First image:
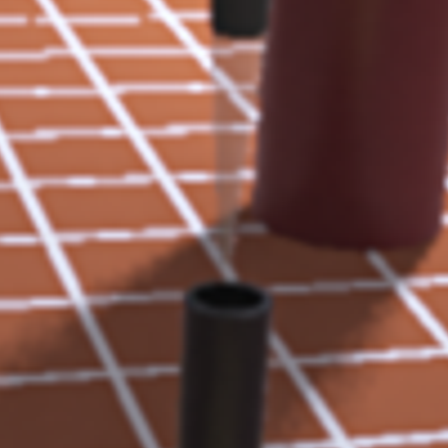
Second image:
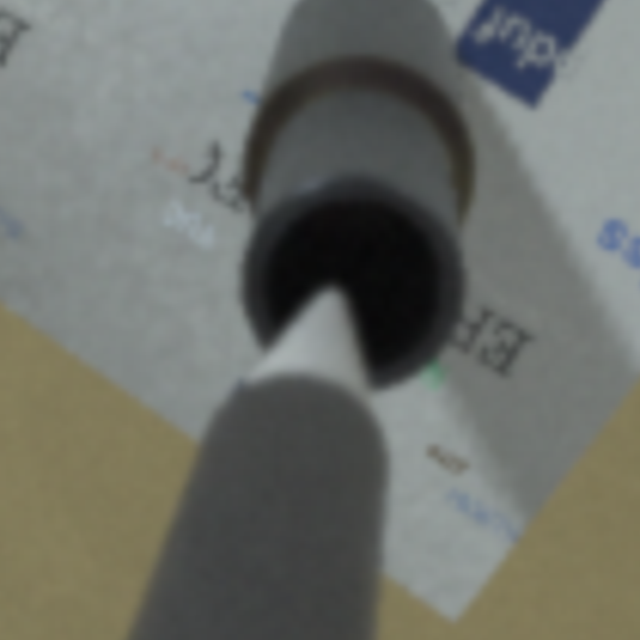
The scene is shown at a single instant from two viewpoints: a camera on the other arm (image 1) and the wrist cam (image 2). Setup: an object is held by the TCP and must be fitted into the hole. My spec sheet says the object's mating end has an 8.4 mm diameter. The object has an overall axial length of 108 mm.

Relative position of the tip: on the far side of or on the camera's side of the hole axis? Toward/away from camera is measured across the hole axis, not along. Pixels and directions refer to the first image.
Far side
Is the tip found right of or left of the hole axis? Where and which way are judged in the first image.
Left
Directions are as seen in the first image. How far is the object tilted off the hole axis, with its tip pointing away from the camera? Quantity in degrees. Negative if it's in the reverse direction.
-1.9
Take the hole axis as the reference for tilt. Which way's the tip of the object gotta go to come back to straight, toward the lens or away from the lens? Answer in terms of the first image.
Away
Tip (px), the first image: [224, 265]
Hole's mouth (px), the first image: [228, 296]
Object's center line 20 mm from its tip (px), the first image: [231, 141]
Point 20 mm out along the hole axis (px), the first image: [236, 176]
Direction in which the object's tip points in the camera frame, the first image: [-0.05, 0.89, 0.46]
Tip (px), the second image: [330, 304]
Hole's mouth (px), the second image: [352, 286]
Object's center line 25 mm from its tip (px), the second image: [308, 401]
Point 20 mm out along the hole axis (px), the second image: [348, 364]
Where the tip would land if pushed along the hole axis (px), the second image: [331, 286]
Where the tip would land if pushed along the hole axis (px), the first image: [222, 294]
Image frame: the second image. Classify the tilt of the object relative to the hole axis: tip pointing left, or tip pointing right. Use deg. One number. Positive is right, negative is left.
1.4
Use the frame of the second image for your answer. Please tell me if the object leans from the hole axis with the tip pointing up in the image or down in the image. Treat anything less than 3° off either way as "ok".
ok
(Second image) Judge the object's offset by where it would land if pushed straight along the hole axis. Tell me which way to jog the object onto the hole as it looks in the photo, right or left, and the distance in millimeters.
Right, 1.3 millimeters
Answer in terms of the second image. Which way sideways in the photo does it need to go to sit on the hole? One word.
right
